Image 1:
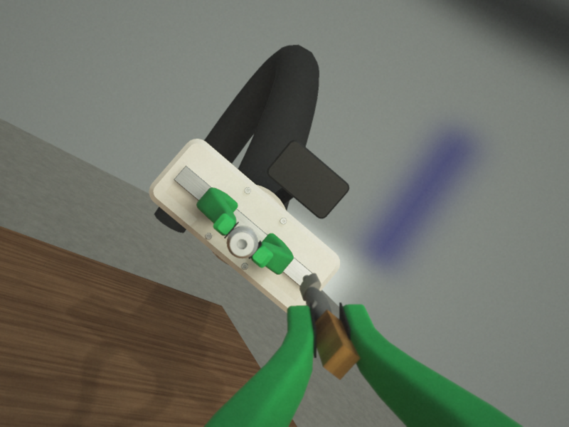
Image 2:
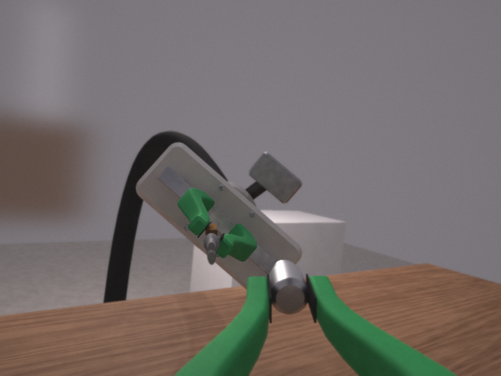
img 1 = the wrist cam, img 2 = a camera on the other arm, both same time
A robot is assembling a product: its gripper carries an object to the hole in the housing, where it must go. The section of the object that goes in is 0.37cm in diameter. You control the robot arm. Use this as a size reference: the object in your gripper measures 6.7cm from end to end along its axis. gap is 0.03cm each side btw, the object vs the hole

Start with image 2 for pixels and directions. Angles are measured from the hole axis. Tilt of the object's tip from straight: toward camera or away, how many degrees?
Toward, 7°

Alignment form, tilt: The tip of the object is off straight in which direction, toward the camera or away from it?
The tip is off straight by 7° toward the camera.

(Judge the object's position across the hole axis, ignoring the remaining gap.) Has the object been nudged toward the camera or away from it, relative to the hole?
Toward it

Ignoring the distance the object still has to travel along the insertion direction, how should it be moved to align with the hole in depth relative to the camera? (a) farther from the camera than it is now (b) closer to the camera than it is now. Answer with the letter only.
a

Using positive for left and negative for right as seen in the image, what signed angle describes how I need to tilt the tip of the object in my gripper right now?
6°

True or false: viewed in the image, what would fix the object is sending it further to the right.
True

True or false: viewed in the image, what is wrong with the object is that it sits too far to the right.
False

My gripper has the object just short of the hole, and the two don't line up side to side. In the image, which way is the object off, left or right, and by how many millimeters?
Left, 30.4 mm
